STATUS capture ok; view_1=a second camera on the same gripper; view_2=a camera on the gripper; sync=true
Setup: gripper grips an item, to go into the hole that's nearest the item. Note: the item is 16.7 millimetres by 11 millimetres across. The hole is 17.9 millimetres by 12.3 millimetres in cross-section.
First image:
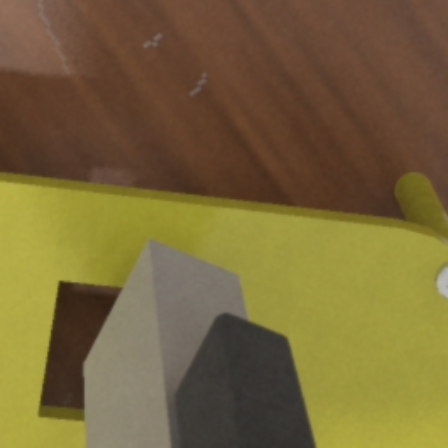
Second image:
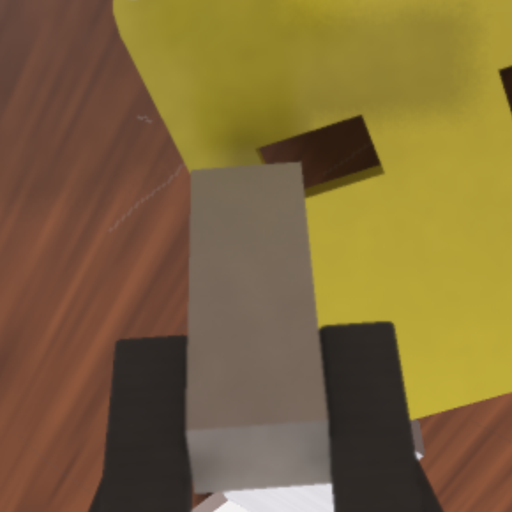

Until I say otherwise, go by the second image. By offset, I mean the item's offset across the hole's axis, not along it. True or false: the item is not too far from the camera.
True
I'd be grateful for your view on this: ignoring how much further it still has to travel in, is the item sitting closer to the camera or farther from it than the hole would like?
closer
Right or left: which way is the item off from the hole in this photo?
It's off to the left.
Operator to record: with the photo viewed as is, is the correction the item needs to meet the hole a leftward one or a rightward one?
Rightward
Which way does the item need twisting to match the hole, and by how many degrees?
Counterclockwise, 17°
